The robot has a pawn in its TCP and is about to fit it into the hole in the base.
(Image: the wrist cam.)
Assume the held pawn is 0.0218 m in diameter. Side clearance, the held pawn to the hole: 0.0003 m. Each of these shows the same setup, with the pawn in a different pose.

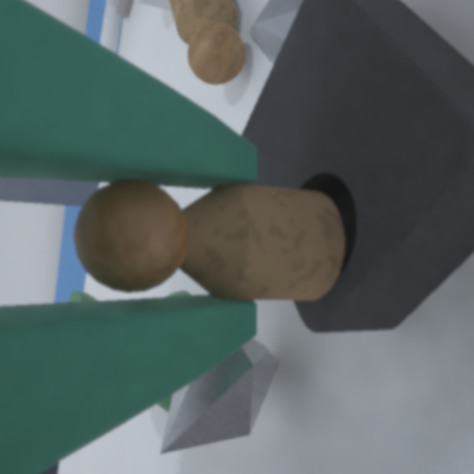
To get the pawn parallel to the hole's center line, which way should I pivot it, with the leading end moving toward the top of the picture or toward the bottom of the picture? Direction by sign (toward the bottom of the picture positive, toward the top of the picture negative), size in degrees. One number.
0
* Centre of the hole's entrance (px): (318, 228)
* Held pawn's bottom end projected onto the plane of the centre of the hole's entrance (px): (314, 246)

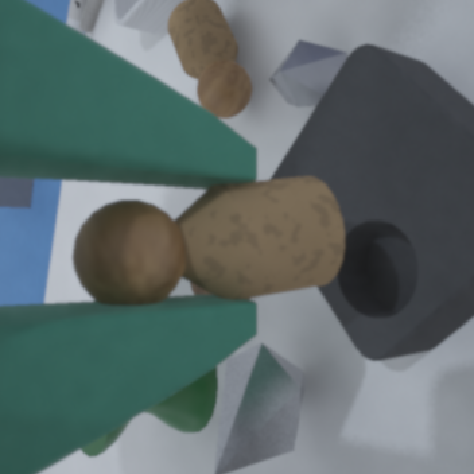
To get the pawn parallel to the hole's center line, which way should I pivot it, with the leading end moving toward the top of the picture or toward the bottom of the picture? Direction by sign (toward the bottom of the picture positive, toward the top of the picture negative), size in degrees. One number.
7
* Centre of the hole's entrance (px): (374, 269)
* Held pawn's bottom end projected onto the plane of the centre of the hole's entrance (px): (383, 232)

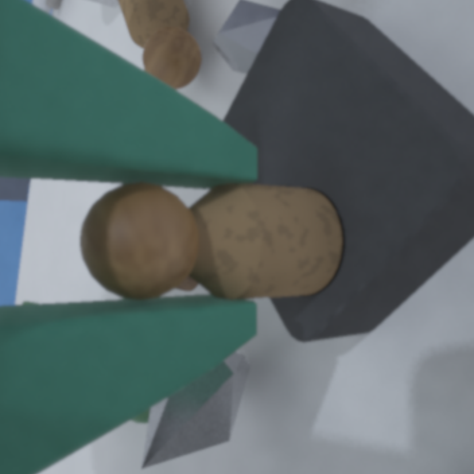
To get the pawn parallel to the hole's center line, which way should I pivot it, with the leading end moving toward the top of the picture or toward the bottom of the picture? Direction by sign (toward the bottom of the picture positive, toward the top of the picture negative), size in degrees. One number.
0
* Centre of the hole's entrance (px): (303, 241)
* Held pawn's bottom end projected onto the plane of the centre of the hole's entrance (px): (303, 241)

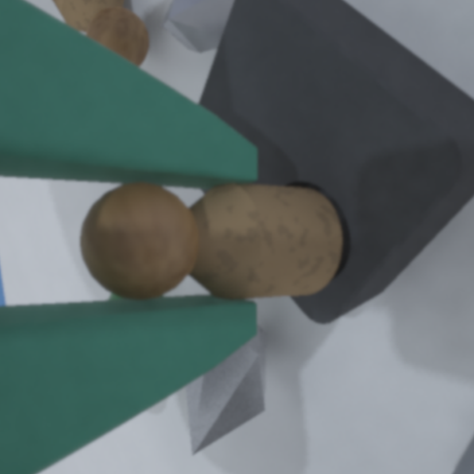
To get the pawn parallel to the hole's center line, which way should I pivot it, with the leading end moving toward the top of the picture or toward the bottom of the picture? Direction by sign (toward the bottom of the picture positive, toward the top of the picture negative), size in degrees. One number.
-16
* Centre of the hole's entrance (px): (306, 233)
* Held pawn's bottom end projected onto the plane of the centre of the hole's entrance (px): (312, 237)

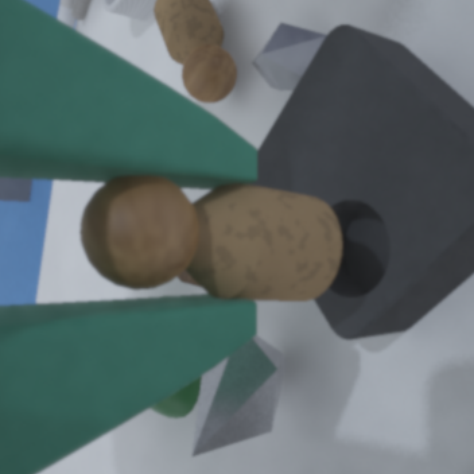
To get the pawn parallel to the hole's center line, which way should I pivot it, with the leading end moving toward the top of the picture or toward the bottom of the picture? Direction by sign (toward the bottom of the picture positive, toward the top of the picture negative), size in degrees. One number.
-5
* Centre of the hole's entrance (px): (348, 248)
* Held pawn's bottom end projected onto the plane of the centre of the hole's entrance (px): (356, 248)
